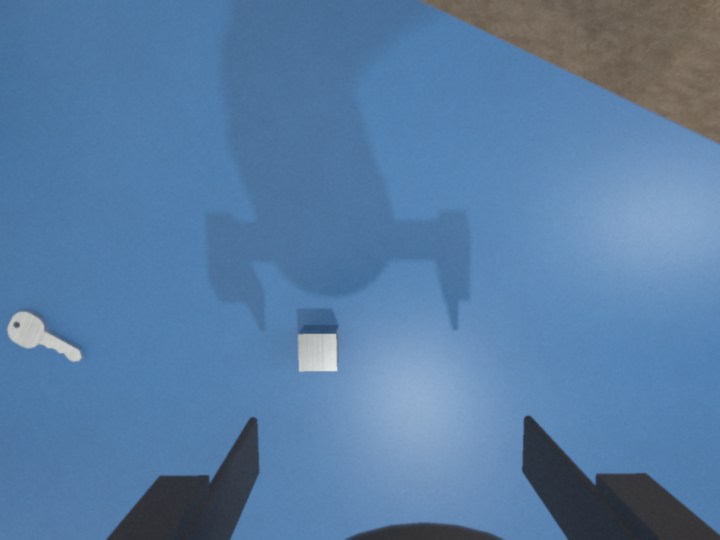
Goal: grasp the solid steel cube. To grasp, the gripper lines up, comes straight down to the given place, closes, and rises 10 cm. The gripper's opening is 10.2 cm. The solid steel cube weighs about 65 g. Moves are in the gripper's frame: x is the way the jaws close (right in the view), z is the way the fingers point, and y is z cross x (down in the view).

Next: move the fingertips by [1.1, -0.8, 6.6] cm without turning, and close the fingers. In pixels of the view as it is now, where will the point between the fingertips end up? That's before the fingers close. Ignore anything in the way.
[401, 366]

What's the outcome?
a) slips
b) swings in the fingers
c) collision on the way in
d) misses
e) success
c

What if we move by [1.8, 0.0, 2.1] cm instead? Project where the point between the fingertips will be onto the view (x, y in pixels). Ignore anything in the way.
[427, 418]

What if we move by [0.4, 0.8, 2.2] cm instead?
[395, 434]

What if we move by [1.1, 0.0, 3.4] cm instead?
[407, 404]

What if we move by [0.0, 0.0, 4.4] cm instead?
[383, 396]
